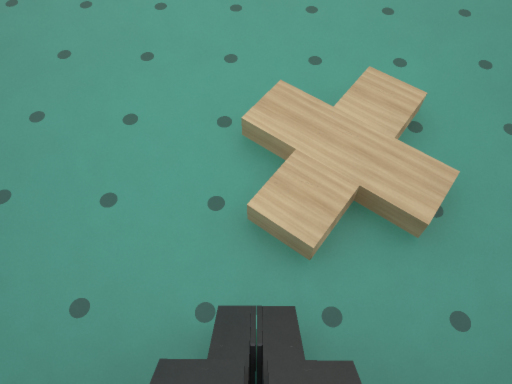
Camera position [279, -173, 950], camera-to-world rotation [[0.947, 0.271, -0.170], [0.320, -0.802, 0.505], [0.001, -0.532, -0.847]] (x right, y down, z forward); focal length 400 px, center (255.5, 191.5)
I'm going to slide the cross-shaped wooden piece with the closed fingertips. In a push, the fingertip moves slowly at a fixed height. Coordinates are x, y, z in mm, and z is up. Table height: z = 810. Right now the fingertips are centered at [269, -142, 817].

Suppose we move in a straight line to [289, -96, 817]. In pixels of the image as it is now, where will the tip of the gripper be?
[345, 222]

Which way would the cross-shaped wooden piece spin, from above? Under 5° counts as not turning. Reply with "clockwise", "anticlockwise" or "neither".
anticlockwise
